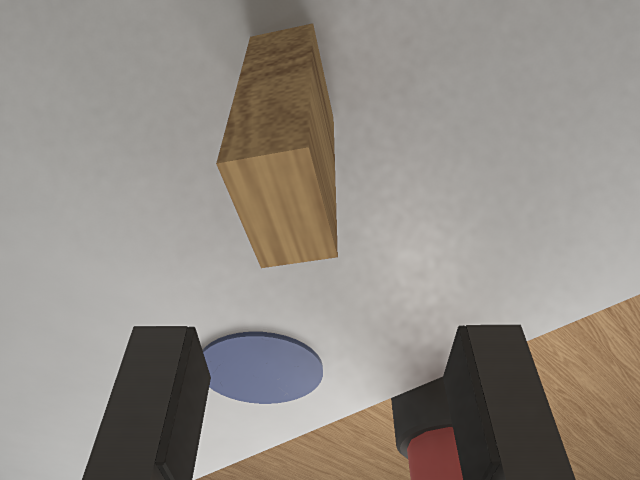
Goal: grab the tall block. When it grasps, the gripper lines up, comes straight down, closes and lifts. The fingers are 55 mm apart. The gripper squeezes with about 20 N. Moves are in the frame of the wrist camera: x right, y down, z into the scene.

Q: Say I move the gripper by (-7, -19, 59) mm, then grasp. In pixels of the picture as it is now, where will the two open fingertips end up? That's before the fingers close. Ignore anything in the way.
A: (222, 257) and (383, 256)

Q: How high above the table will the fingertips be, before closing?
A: 87 mm

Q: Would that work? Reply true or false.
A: true

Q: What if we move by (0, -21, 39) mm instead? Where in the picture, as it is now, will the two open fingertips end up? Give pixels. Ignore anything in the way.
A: (234, 252) and (415, 251)

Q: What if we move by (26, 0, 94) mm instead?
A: (319, 301) and (452, 300)

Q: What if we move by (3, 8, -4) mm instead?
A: (211, 394) and (466, 393)

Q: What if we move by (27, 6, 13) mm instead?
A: (325, 364) and (546, 363)

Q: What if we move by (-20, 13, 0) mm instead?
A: (114, 408) and (359, 408)

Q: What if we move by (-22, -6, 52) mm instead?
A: (172, 298) and (340, 297)

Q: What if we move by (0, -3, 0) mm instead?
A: (204, 339) and (449, 338)
